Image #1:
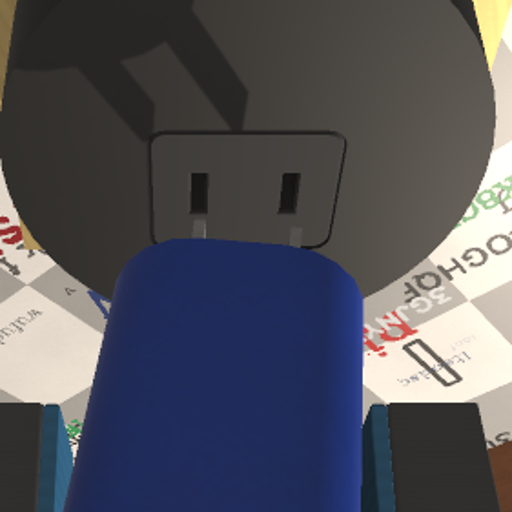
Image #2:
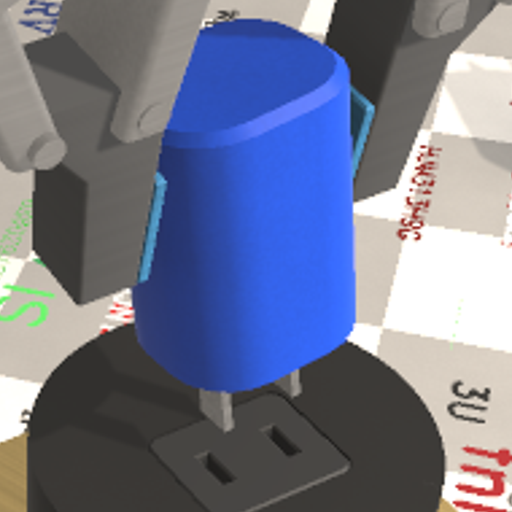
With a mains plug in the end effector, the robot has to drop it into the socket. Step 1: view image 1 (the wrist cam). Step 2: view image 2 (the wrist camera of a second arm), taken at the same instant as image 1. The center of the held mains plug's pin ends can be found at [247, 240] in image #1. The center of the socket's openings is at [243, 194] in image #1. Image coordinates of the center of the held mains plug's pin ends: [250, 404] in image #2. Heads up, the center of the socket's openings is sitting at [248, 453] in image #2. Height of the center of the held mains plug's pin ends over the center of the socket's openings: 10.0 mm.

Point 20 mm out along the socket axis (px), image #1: [247, 303]
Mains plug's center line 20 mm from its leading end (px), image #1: [234, 347]
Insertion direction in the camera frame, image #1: [0.00, -0.87, 0.49]
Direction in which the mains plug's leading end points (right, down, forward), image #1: [0.12, -0.81, 0.57]
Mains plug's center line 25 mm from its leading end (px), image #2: [240, 278]
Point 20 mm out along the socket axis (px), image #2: [260, 360]
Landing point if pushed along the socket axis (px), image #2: [245, 449]
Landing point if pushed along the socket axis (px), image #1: [244, 188]
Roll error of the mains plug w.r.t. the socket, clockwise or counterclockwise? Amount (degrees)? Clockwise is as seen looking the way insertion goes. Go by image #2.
0°
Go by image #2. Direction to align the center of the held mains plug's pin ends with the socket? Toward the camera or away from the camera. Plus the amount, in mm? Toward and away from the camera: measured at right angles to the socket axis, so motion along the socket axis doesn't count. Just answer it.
Toward, 1.0 mm
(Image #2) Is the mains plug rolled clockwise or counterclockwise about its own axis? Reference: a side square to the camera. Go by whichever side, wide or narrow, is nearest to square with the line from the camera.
Counterclockwise
